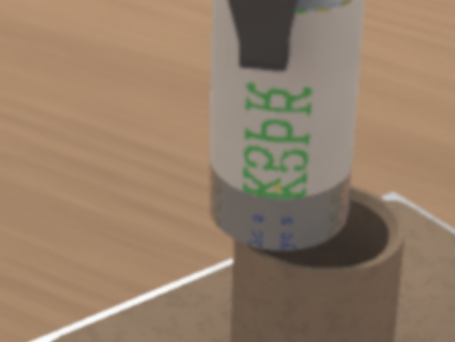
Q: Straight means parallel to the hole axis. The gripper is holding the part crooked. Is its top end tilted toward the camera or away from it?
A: toward
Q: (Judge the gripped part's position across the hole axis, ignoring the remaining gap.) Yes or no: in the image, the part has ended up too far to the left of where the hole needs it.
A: Yes
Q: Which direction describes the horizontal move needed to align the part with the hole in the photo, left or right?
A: Right
